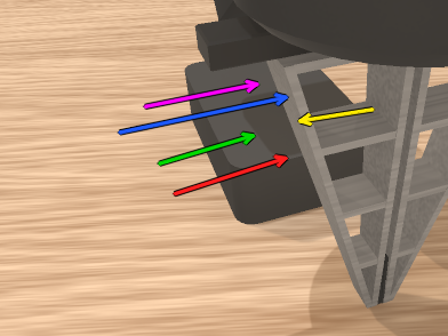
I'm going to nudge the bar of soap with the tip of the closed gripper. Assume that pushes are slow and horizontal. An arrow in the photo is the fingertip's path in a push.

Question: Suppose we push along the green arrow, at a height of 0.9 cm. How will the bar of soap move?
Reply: It slides along with almost no turn.
